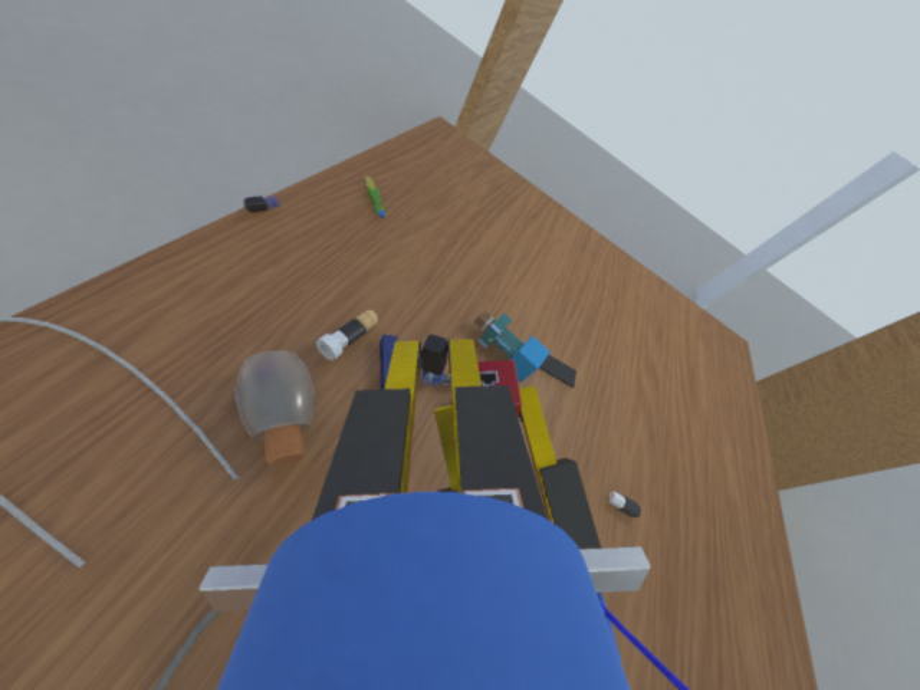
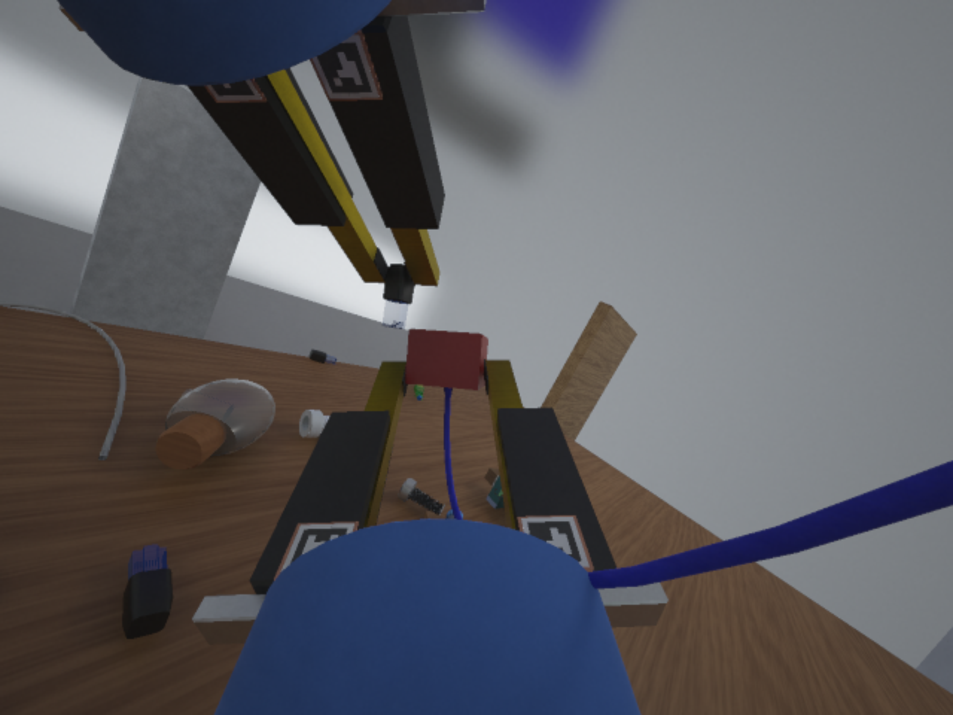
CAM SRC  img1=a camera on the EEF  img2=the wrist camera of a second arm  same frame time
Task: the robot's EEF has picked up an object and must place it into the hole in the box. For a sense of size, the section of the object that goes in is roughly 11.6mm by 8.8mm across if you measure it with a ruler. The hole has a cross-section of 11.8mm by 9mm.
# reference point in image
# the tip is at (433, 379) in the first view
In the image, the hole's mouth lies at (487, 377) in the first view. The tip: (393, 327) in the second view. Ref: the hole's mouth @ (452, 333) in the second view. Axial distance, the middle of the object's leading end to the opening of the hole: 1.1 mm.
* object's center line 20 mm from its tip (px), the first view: (434, 360)
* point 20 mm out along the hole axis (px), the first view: (489, 358)
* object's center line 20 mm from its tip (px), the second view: (398, 293)
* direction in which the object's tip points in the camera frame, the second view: [-0.16, 0.99, 0.03]
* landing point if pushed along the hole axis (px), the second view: (393, 329)
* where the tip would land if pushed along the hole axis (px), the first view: (433, 380)
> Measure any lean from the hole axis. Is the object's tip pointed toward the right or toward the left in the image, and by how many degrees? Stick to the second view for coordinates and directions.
Toward the left, 4.5°
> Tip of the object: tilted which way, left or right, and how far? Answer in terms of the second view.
4.5° to the left
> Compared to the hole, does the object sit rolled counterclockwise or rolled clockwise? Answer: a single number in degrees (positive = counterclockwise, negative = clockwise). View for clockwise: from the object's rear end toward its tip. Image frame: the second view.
-19.5
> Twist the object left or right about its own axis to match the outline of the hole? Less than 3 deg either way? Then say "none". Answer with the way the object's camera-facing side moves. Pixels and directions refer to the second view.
right
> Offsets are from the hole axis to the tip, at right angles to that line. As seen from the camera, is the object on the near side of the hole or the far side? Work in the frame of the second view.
far
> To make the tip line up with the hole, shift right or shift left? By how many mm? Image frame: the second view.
right, 34 mm
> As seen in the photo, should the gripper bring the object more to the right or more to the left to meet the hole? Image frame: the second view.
It should bring it more to the right.
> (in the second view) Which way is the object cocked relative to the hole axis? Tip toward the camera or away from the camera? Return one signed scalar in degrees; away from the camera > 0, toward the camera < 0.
1.1
